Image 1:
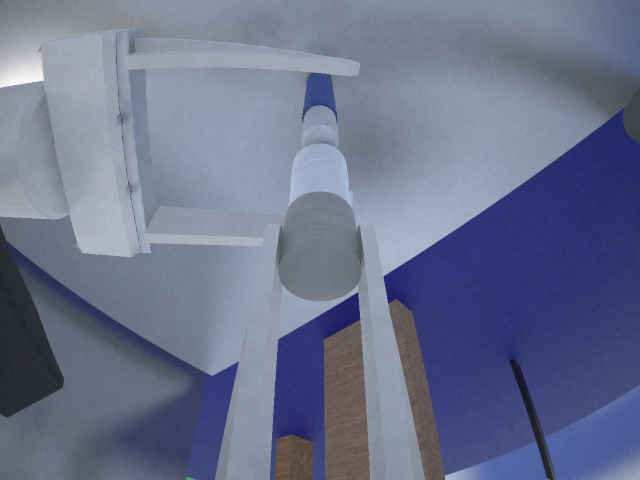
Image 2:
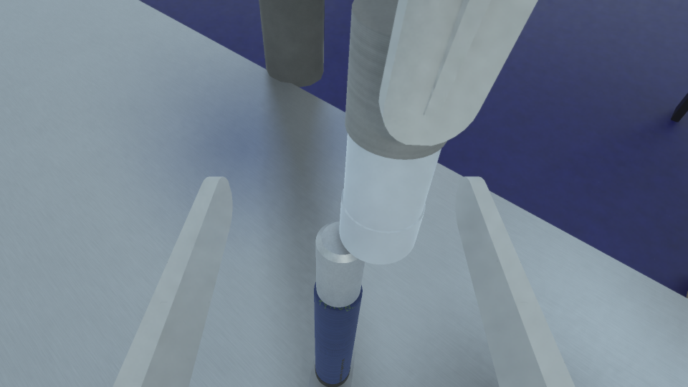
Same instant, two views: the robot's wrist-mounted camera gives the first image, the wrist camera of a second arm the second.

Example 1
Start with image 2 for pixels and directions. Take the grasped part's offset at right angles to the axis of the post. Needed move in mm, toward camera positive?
2.8 mm
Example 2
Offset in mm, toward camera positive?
-2.8 mm
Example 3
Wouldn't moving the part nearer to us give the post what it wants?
Yes
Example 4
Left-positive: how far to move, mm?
12.0 mm
